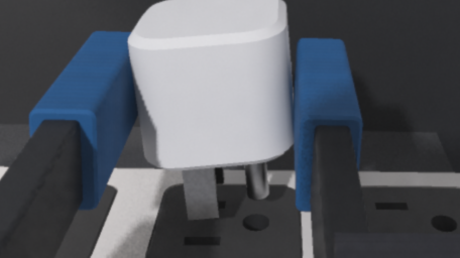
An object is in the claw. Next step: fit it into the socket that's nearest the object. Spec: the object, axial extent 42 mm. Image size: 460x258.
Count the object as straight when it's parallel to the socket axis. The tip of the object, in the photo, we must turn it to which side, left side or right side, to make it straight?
left

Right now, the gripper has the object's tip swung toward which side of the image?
Right
